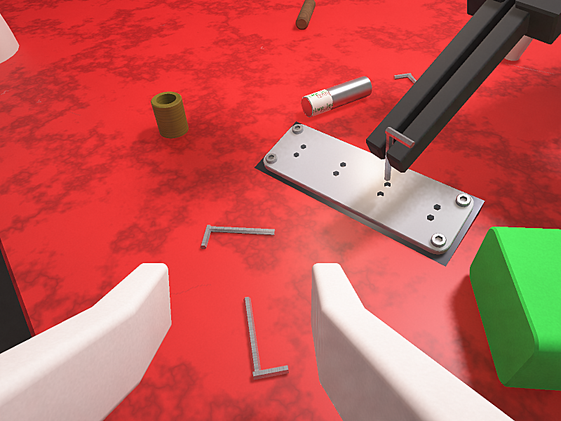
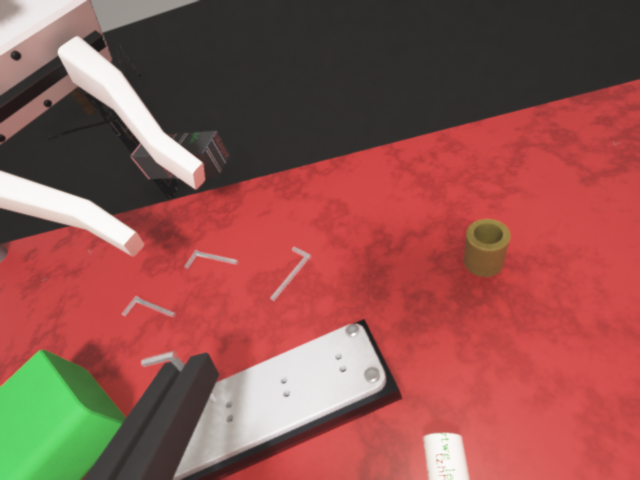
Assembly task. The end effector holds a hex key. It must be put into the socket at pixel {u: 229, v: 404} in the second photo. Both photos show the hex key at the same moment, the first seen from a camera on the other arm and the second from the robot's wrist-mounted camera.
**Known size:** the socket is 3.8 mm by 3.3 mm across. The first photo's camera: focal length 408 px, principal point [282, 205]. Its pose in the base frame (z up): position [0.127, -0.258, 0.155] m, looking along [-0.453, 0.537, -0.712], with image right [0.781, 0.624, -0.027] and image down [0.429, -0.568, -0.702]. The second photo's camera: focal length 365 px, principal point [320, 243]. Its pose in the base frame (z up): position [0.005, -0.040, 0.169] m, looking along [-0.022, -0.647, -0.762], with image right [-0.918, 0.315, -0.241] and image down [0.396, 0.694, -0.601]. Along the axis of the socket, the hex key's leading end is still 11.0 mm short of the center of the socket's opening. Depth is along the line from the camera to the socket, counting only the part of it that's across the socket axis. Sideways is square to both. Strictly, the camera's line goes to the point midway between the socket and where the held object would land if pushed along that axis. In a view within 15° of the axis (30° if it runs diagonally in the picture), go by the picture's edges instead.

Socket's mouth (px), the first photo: [380, 194]
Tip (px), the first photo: [387, 178]
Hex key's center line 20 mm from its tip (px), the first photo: [389, 152]
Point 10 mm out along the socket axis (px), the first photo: [380, 182]
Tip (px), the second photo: [213, 399]
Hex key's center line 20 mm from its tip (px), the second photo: [189, 374]
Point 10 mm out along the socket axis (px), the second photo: [218, 393]
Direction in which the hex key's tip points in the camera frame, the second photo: [0.31, 0.75, 0.58]
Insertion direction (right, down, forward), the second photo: [0.31, 0.75, 0.58]
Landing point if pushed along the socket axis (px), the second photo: [225, 412]
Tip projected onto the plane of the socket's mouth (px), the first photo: [386, 191]

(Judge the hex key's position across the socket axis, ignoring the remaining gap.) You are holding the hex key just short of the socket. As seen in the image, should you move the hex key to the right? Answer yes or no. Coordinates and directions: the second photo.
Yes

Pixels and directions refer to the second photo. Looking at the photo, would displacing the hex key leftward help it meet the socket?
No

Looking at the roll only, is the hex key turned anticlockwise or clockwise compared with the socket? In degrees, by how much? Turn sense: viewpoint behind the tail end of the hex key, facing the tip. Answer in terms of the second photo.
Unclear from this view: probably between 40 deg clockwise and 5 deg anticlockwise. I'd look again from closer, or from another side.

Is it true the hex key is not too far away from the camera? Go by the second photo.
Yes

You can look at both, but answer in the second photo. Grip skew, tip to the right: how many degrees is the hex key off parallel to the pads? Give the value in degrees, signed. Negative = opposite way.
0

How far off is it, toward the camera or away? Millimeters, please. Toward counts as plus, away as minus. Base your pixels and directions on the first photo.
-1.8 mm

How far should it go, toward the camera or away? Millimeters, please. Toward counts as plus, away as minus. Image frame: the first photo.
+1.8 mm
